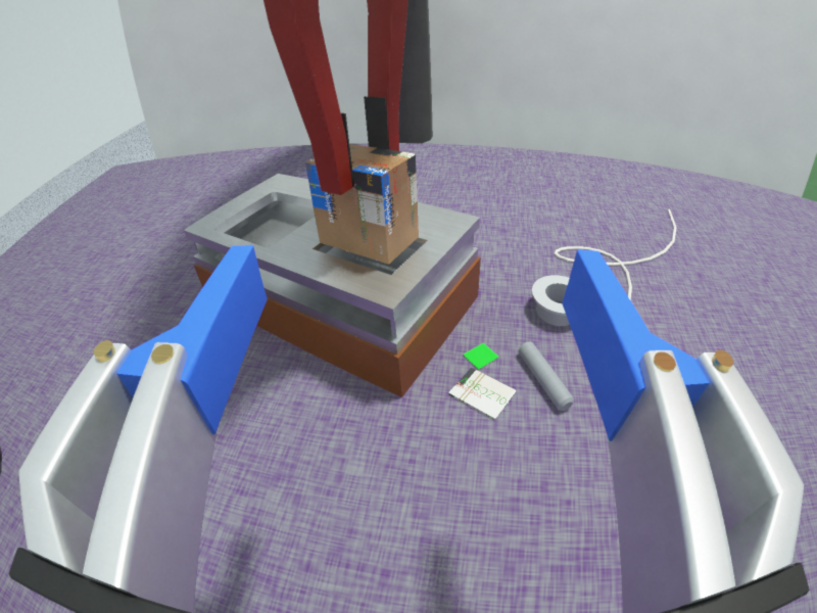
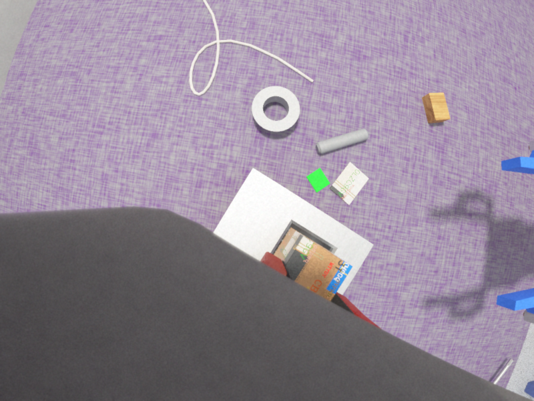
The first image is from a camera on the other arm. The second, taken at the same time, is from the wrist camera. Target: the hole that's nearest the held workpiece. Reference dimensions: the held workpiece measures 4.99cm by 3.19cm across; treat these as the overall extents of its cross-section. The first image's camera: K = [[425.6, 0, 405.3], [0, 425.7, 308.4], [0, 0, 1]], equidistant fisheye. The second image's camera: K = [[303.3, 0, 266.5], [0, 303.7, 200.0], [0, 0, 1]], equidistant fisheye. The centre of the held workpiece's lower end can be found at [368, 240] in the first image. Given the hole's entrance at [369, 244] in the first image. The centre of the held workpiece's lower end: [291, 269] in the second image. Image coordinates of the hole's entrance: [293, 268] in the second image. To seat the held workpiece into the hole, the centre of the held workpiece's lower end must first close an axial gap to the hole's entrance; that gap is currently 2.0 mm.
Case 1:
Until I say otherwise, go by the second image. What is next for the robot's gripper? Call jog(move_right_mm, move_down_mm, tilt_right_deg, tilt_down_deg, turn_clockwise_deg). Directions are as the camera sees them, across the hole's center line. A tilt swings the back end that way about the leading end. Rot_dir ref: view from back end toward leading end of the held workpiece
jog(1.7, -0.3, 0, 0, 0)

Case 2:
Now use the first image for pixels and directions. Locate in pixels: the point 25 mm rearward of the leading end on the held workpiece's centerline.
[364, 202]

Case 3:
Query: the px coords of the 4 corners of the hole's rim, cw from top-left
[316, 248], [352, 221], [423, 240], [390, 272]

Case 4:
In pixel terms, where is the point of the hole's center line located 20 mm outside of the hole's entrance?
[365, 214]

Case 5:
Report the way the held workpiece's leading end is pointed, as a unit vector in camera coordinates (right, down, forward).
[0.05, 0.75, 0.66]

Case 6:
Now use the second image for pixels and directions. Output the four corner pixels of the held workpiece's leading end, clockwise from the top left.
[291, 228], [328, 251], [290, 309], [253, 288]

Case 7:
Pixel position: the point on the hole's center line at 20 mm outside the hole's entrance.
[297, 275]

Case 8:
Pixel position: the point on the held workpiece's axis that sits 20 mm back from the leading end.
[295, 277]

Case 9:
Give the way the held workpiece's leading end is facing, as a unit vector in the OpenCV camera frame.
[-0.04, 0.00, 1.00]

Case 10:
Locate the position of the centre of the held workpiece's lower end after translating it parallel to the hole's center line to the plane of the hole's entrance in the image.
[290, 269]

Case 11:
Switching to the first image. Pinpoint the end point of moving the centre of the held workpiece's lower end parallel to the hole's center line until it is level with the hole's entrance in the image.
[369, 242]
